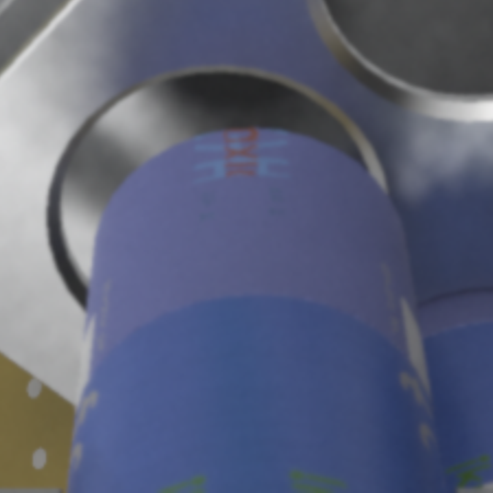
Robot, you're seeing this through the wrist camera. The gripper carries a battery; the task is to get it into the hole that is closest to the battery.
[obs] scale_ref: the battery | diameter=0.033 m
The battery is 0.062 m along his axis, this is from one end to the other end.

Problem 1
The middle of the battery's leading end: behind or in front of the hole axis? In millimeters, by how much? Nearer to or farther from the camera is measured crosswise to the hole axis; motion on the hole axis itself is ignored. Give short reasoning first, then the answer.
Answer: Tip at (249, 259), hole at (218, 220)
Gap along the axis ≈ 3.6 mm
Pushed straight in, it lands at (249, 240)
Its miss has a component of 21.0 px away from the viewer
Scale that way ≈ 8.16 px/mm
Offset = 21.0 / 8.16 = 2.6 mm
Answer: behind, 2.6 mm
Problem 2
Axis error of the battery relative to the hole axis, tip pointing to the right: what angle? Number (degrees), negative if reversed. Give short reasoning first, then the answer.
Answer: Tip at (249, 259)
30 mm back along its center line: (255, 468)
If it were straight, that would be at (256, 446)
The difference has a component of 1.3 px to the left
At about 11.22 px/mm, that's 1.3 / 11.22 = 0.1 mm
Its rear end leans asin(0.1 / 30) = 0° that way
Answer: 0
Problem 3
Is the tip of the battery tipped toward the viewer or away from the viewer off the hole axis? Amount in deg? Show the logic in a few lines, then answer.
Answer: If it were straight, the battery would be seen about 33° from end-on
It's seen about 37° from end-on
Its rear end leans 37 - 33 = 4° away from the viewer, so its tip points toward the viewer
Answer: toward, 4°
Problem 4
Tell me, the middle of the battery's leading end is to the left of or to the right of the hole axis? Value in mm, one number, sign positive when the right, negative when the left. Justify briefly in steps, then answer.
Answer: Tip at (249, 259), hole at (218, 220)
Gap along the axis ≈ 3.6 mm
Pushed straight in, it lands at (249, 240)
Its miss has a component of 30.7 px to the right
Scale that way ≈ 9.35 px/mm
Offset = 30.7 / 9.35 = 3.3 mm
Answer: 3.3
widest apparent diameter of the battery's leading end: 312 px
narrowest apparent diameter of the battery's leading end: 254 px
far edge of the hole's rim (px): (221, 355)
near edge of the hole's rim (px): (215, 77)
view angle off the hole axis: 31°
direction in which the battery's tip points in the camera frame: [-0.02, -0.40, 0.92]
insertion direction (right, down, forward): [-0.02, -0.32, 0.95]
